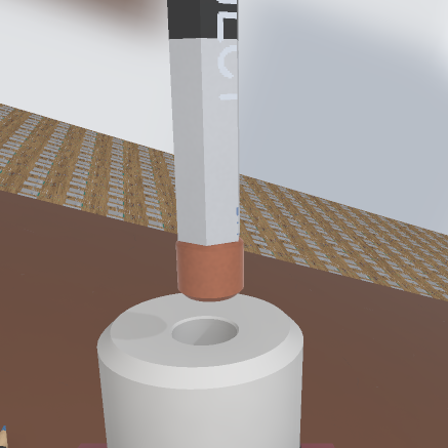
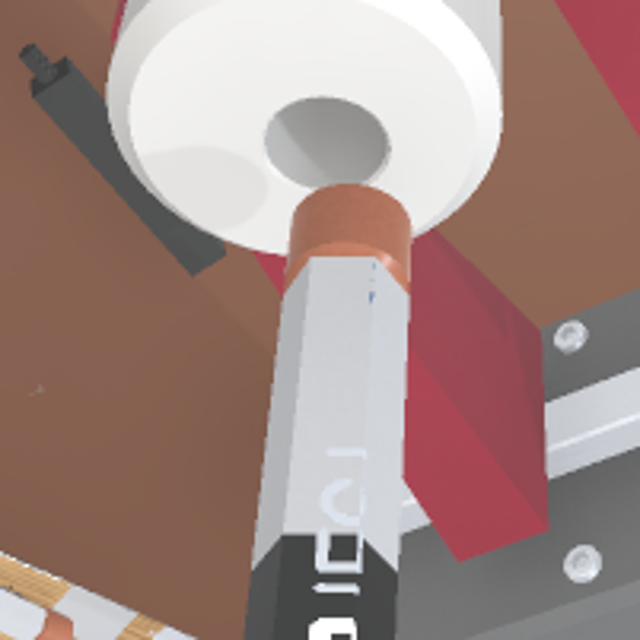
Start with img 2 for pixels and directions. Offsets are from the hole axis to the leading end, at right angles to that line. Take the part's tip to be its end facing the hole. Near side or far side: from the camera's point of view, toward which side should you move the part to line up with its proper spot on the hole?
Near side
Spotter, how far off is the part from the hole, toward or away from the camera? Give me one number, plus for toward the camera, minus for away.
-1 mm
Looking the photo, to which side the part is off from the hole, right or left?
Right
